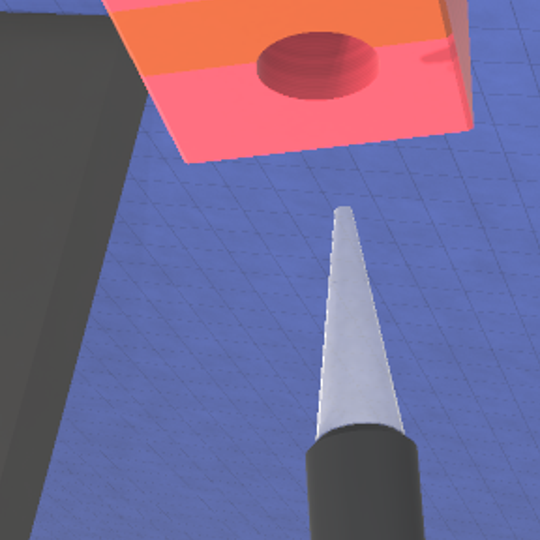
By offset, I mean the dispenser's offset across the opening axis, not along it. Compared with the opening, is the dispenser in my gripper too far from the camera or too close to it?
It's too far from the camera.

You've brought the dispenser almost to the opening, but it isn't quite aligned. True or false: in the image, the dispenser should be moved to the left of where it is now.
True

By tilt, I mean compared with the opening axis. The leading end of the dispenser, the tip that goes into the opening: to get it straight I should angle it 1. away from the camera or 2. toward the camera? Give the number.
2

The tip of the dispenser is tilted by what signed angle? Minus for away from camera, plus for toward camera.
-3.0°

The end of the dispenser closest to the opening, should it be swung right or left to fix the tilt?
It should be swung right.

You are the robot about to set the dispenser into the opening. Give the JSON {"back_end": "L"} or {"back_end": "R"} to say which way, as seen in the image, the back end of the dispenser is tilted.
{"back_end": "R"}

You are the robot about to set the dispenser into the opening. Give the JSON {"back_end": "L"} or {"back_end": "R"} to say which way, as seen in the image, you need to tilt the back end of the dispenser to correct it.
{"back_end": "L"}
